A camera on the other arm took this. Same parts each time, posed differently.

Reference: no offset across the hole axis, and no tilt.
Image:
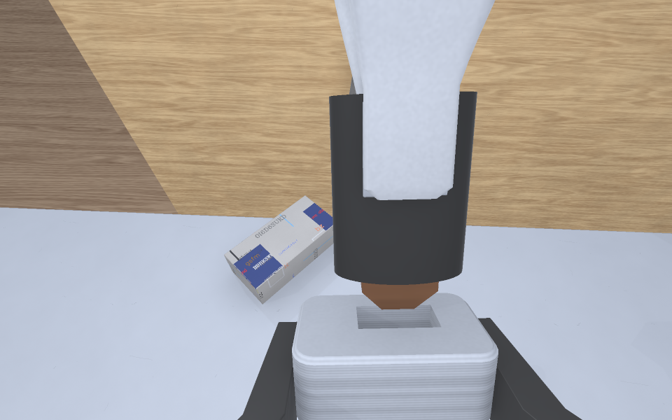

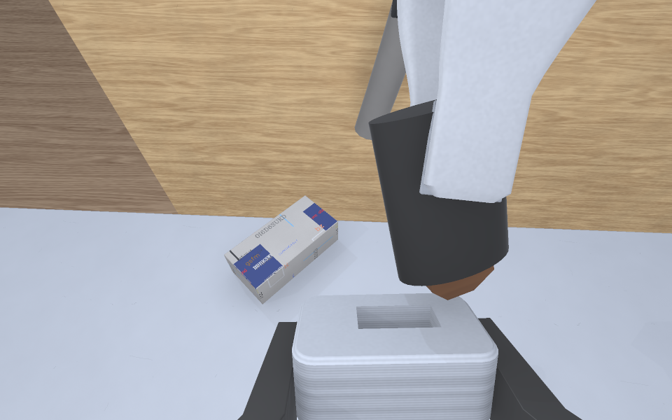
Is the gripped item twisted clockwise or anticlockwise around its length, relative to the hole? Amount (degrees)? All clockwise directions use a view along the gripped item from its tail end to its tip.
Anticlockwise, 14 deg
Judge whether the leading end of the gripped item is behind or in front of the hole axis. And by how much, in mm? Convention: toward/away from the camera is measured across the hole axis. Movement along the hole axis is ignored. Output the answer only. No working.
Behind, 10.7 mm
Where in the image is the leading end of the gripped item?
[457, 291]
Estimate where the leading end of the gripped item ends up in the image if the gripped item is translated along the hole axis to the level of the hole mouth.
[456, 299]
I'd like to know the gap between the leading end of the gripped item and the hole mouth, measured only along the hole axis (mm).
1.9 mm

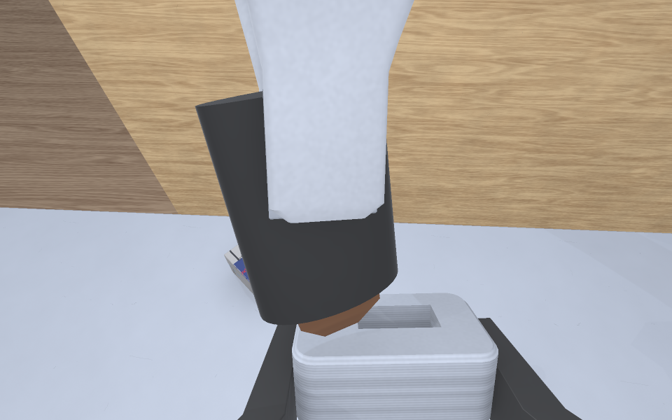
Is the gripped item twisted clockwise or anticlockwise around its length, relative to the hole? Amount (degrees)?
Anticlockwise, 22 deg
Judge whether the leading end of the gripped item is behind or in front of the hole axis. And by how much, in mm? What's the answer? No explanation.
In front, 9.6 mm
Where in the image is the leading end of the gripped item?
[338, 324]
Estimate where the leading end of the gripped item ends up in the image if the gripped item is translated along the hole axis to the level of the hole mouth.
[339, 342]
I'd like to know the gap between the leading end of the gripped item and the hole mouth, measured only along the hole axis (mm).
4.0 mm

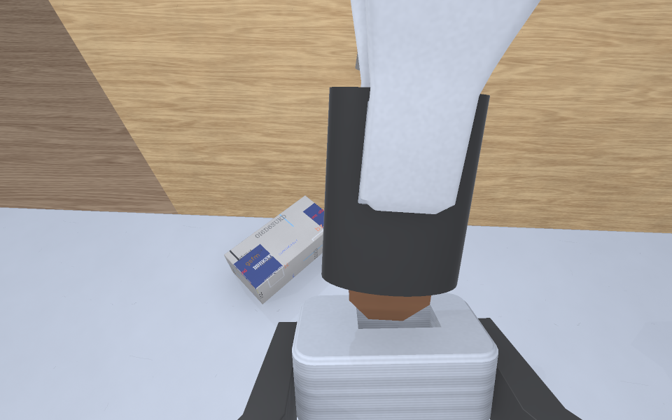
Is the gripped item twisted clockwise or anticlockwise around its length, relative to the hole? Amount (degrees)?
0 deg
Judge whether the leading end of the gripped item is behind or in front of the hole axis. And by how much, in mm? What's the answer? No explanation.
In front, 4.7 mm
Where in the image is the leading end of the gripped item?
[384, 315]
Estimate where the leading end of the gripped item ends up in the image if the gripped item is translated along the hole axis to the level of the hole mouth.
[384, 328]
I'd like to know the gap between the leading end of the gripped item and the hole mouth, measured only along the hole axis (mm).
3.0 mm

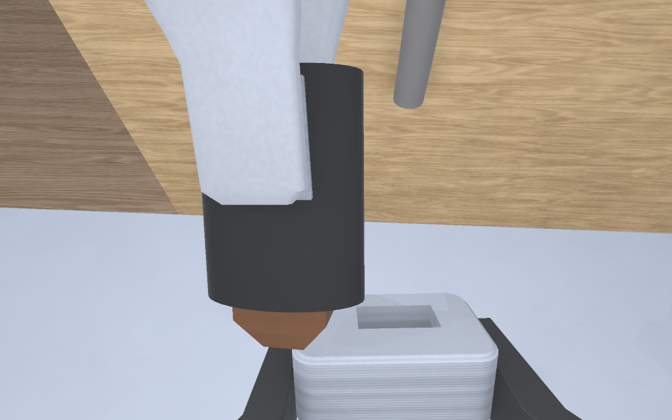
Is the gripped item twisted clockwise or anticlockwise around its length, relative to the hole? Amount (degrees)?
Clockwise, 10 deg
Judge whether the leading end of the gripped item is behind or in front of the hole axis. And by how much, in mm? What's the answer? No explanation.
In front, 16.6 mm
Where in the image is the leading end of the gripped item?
[286, 343]
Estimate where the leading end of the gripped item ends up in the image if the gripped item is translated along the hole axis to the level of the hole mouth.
[288, 371]
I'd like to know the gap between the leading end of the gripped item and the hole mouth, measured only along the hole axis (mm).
5.8 mm

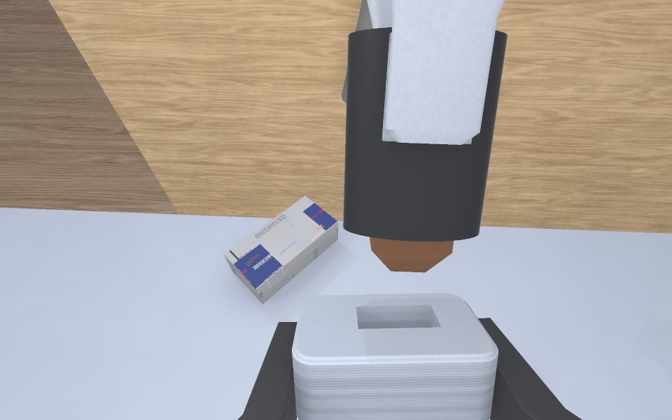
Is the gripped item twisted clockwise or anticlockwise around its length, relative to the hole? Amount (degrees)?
Clockwise, 2 deg
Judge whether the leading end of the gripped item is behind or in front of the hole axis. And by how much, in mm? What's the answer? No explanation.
In front, 0.9 mm
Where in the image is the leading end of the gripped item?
[406, 268]
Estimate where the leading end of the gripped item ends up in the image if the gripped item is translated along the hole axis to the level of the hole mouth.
[405, 319]
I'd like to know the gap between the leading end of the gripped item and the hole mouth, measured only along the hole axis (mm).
12.1 mm

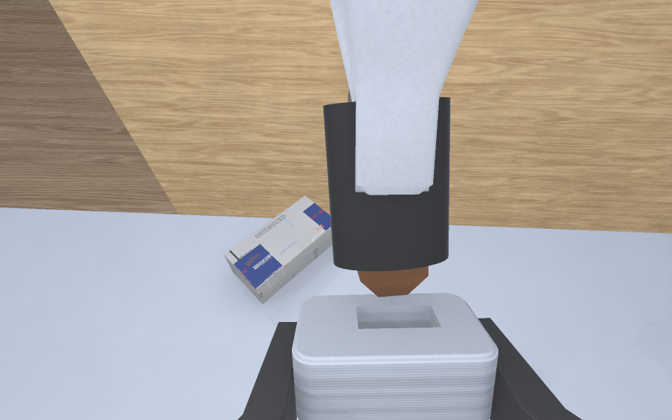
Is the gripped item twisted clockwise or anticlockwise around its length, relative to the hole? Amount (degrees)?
Anticlockwise, 4 deg
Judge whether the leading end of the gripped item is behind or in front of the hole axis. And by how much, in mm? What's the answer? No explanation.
Behind, 6.8 mm
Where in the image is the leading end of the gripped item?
[391, 293]
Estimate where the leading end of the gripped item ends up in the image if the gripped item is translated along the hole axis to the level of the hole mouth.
[391, 299]
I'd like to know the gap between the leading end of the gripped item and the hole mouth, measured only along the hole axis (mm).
1.9 mm

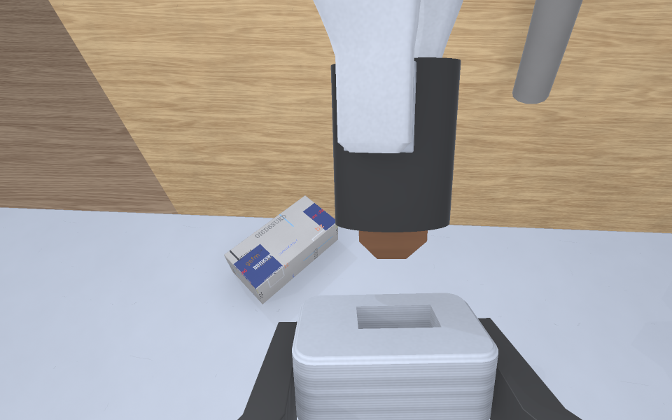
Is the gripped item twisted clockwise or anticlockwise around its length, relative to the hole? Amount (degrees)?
Clockwise, 3 deg
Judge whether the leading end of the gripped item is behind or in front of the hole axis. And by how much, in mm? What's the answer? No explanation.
Behind, 10.9 mm
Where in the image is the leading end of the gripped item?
[390, 256]
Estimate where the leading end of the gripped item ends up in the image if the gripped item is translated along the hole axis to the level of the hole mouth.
[390, 291]
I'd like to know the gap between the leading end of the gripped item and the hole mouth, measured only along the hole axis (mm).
9.5 mm
